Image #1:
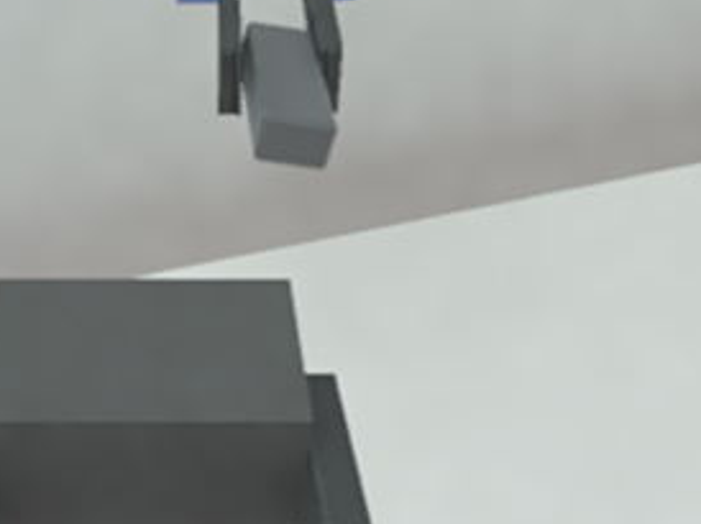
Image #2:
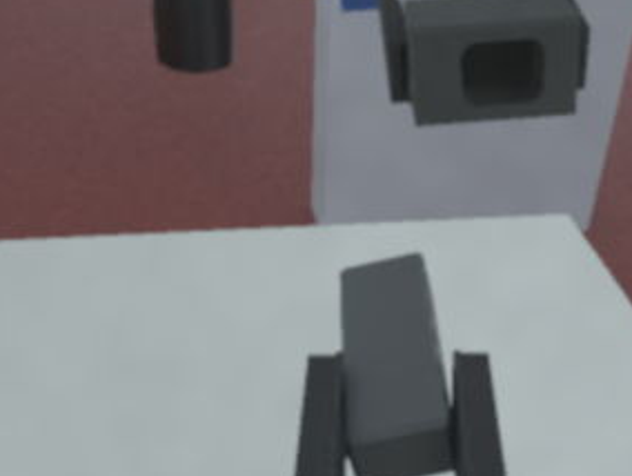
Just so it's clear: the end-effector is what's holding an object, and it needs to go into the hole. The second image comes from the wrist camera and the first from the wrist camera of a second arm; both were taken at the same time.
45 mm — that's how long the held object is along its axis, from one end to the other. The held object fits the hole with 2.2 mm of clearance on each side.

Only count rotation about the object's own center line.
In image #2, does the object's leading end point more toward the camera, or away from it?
Away
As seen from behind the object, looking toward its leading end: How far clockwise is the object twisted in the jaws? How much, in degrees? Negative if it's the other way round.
-11.9
